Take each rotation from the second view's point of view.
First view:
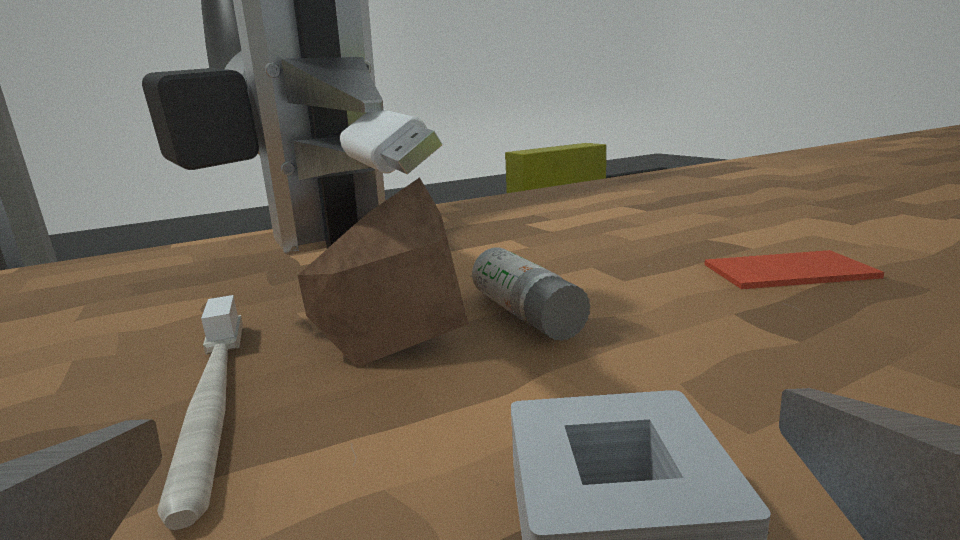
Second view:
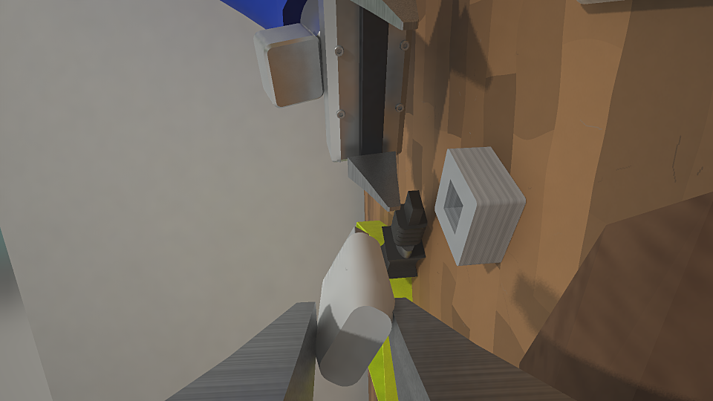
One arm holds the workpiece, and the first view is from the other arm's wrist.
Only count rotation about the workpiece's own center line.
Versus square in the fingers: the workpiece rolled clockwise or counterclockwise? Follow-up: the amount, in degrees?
31.9° clockwise
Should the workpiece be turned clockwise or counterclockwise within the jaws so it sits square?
Counterclockwise
